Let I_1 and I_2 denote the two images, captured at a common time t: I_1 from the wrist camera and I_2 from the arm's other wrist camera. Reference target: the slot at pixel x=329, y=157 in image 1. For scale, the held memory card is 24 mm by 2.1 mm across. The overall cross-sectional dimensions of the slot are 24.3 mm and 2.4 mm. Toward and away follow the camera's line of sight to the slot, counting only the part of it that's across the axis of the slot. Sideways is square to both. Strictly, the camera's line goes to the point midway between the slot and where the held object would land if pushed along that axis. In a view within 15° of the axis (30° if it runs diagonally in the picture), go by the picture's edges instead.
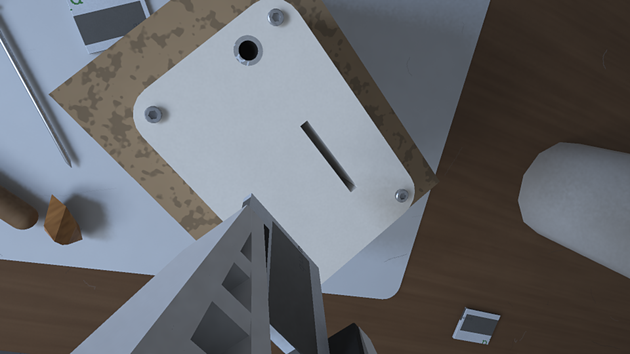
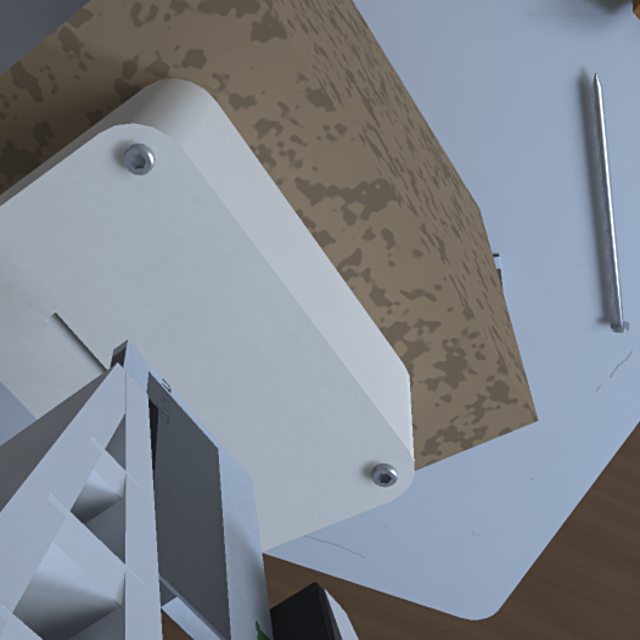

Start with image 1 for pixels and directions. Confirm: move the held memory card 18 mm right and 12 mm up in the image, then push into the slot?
No. Swing the held memory card's back end 12 degrees right and 8 degrees up in the image, pivoting on its leading end. Then make that move, and guide it straight in.
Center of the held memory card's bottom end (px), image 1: (282, 234)
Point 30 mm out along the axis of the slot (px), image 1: (375, 186)
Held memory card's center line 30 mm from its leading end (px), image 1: (282, 333)
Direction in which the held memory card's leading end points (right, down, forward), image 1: [-0.07, -0.38, 0.92]
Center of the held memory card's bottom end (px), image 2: (185, 416)
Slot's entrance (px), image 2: (102, 374)
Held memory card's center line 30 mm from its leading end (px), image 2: (185, 600)
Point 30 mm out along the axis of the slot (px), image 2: (26, 518)
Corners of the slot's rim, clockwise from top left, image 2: (44, 319), (55, 312), (157, 426), (146, 432)
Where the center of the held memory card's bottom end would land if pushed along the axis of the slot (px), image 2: (218, 320)
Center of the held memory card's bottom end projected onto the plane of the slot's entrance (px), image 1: (265, 204)
